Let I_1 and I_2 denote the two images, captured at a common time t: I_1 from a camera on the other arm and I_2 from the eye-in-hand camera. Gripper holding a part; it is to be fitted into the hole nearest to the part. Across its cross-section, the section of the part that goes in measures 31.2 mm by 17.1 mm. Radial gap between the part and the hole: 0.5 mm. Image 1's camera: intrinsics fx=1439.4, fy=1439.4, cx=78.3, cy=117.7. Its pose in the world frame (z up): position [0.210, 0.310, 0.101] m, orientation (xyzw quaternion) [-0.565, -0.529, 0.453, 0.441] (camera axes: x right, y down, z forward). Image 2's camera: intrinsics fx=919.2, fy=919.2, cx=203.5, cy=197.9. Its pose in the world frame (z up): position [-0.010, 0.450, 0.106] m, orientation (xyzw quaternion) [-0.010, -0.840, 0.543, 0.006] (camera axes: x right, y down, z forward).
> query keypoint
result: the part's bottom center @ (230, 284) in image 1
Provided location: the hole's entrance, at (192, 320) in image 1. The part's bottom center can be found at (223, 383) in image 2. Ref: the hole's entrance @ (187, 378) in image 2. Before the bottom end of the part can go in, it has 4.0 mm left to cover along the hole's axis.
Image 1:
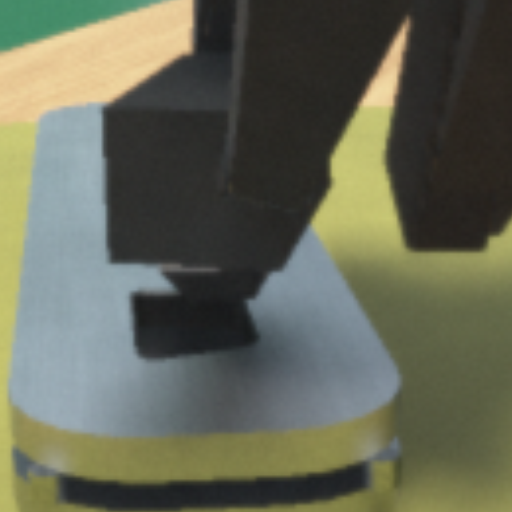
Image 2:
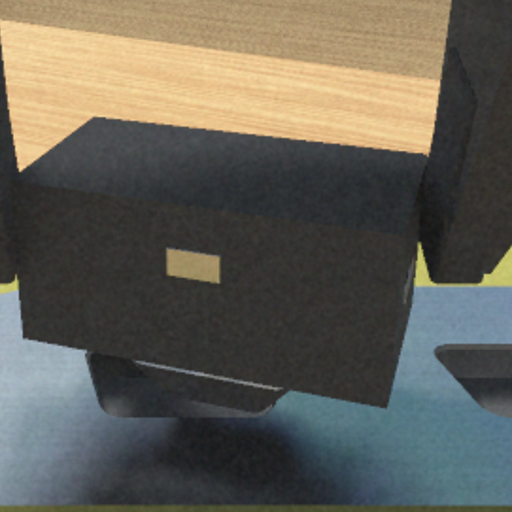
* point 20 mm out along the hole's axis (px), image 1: (188, 200)
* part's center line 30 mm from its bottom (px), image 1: (226, 105)
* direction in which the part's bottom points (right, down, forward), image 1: [0.05, 0.98, 0.20]
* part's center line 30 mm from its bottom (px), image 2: (225, 197)
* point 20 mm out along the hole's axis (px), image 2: (186, 265)
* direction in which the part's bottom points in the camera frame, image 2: [0.00, 0.91, 0.41]
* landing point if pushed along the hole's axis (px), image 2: (223, 405)
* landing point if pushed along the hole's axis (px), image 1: (231, 307)

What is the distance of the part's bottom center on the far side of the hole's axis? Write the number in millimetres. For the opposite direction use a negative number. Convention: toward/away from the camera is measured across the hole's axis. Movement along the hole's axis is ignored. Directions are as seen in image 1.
5.9

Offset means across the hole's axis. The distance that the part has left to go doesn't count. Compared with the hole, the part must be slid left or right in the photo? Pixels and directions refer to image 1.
Left

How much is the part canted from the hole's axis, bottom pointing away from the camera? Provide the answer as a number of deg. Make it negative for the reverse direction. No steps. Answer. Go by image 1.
0

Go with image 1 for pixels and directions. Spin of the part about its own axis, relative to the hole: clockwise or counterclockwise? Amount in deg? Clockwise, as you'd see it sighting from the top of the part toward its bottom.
clockwise, 18 degrees

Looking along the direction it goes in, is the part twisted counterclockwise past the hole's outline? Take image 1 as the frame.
No.
